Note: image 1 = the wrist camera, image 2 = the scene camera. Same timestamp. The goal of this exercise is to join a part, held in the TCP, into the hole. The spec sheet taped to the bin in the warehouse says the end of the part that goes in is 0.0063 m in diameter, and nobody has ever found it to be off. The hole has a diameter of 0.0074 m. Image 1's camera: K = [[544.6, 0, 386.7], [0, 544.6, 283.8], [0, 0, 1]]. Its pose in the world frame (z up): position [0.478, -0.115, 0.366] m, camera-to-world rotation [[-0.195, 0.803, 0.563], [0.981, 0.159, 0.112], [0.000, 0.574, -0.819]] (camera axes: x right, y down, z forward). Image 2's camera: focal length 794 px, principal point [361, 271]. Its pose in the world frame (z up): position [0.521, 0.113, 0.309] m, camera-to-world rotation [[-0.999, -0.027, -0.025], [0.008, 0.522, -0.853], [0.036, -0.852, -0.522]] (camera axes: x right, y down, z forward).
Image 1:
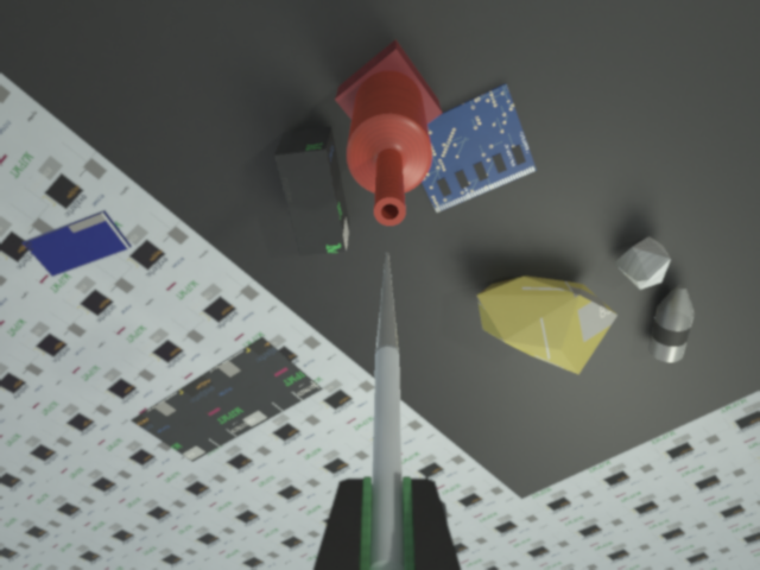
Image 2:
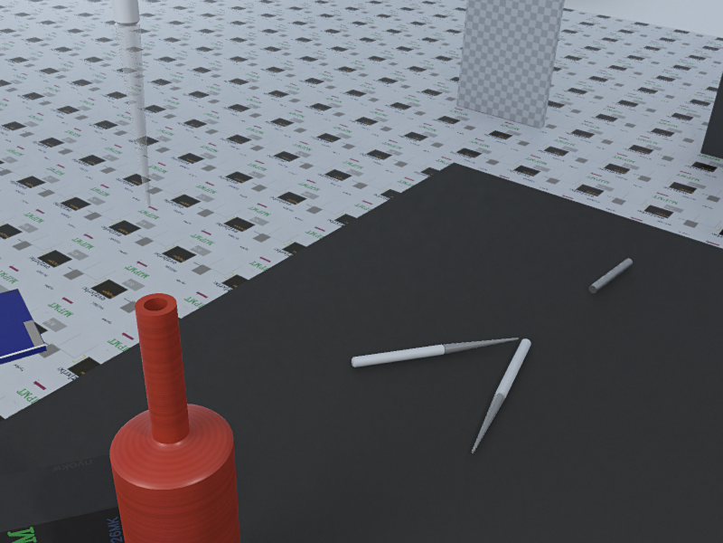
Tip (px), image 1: [387, 253]
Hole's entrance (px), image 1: [389, 211]
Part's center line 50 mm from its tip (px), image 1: [387, 348]
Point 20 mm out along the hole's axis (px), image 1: [390, 236]
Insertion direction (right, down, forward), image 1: [0.00, -0.57, 0.82]
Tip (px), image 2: [148, 204]
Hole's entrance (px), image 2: [155, 304]
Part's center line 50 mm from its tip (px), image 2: [128, 31]
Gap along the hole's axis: 34.1 mm
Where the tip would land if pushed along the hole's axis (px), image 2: [159, 302]
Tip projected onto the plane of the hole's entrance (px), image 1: [387, 209]

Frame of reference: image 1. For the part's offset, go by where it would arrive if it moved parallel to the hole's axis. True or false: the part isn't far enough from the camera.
True

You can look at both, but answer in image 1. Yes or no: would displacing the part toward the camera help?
No
